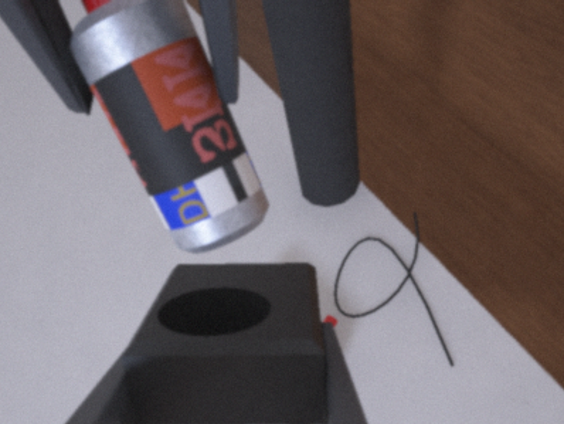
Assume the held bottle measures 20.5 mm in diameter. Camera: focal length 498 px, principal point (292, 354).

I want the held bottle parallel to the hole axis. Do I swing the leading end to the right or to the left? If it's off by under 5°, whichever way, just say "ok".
Left
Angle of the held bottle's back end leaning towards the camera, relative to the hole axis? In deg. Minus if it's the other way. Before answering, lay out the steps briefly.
If it were straight, the held bottle would be seen about 73° from end-on
It's seen about 78° from end-on
Its back end leans 78 - 73 = 5° further from the camera, so its leading end points nearer to the camera
Answer: -5
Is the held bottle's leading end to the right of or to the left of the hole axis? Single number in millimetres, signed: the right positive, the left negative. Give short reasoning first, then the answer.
Leading end at (227, 233), hole at (214, 309)
Gap along the axis ≈ 16.9 mm
Pushed straight in, it lands at (233, 309)
Its miss has a component of 18.4 px to the right
Scale that way ≈ 4.58 px/mm
Offset = 18.4 / 4.58 = 4.0 mm
Answer: 4.0
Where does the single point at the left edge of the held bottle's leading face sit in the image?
(190, 250)
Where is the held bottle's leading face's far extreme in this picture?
(226, 224)
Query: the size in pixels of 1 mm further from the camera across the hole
1.9
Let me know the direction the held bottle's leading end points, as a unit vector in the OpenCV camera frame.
[0.38, 0.80, 0.47]
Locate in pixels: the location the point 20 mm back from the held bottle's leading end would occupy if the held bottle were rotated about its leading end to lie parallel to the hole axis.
(218, 125)
